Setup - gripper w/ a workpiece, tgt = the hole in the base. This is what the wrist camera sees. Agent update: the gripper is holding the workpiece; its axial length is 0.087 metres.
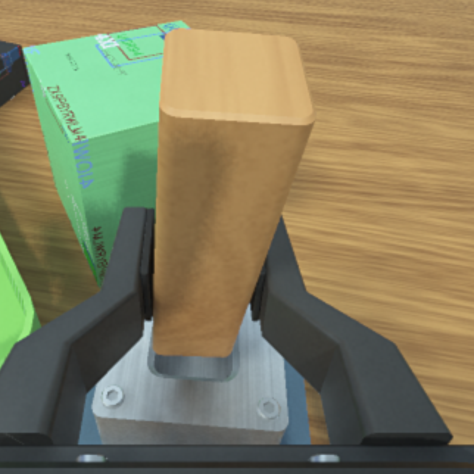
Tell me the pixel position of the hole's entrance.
[195, 337]

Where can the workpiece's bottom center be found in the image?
[192, 319]

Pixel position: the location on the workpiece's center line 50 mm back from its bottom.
[210, 215]

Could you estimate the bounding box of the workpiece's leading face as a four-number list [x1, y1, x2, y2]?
[154, 286, 229, 356]

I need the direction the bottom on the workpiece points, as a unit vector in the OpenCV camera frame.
[-0.08, 0.63, 0.77]

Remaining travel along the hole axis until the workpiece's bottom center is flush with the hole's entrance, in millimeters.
12 mm

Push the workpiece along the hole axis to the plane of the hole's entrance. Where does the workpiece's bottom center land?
[191, 340]

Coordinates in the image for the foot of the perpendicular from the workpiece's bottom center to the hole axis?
[196, 316]

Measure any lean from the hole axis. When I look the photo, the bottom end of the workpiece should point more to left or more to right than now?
right

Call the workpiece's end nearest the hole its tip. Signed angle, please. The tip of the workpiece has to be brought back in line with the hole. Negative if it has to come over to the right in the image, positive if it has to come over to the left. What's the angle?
-3.4°

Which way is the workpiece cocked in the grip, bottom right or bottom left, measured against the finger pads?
Left

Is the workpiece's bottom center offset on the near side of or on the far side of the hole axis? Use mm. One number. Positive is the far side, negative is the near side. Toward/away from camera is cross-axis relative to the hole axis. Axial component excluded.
-1

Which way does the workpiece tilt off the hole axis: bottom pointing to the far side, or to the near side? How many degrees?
Far side, 6.8°

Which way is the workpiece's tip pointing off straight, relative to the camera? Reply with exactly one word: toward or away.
away

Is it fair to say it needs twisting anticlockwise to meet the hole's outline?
No

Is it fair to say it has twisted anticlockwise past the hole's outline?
Yes

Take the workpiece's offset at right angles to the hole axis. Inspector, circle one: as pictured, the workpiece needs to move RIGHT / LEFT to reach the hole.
Right

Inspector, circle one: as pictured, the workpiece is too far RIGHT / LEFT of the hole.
Left

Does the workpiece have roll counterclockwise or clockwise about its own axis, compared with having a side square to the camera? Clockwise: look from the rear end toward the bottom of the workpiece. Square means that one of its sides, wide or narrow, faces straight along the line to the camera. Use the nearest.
Counterclockwise
